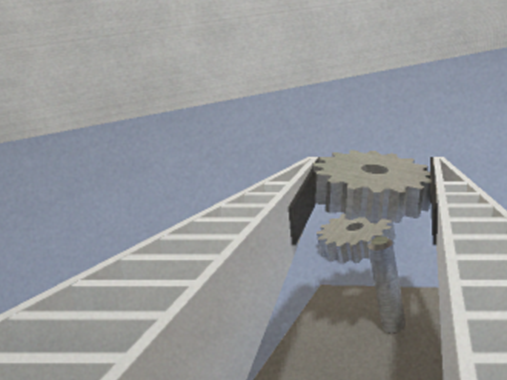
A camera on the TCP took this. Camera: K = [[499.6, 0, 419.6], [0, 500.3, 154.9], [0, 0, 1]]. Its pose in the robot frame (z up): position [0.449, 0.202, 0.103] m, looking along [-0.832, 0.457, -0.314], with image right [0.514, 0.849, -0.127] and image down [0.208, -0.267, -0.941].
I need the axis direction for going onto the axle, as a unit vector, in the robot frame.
[0.00, 0.00, -1.00]
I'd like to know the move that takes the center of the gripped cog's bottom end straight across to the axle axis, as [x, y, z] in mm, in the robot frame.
[-1.9, 0.8, 0.0]
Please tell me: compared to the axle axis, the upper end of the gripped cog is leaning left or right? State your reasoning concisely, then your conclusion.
Lower end at (372, 197)
10 mm back along its center line: (375, 164)
If it were straight, that would be at (366, 164)
The difference has a component of 8.9 px right
At about 3.62 px/mm, that's 8.9 / 3.62 = 2.5 mm
Its upper end leans asin(2.5 / 10) = 14° that way, so its lower end points left
Answer: right
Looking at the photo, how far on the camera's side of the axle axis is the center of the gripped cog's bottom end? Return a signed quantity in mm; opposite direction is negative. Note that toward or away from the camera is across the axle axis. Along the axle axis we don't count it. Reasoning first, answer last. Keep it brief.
Lower end at (372, 197), axle at (379, 240)
Gap along the axis ≈ 14.9 mm
Pushed straight on, it lands at (380, 243)
Its miss has a component of 3.3 px closer to the camera
Scale that way ≈ 1.57 px/mm
Offset = 3.3 / 1.57 = 2.1 mm
Answer: 2.1
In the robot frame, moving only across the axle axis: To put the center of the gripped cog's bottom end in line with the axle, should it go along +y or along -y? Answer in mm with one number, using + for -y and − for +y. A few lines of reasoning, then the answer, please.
Move right ≈ 0.0 mm, along [0.38, 0.93, 0.00]
Move farther from the camera ≈ 2.1 mm, along [-0.93, 0.38, 0.00]
y: 0.0 × 0.93 + 2.1 × 0.38 = 0.8 mm
Answer: -0.8
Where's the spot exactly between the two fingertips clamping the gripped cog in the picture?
(376, 172)
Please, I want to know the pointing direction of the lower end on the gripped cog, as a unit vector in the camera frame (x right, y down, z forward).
[-0.12, 0.95, 0.30]
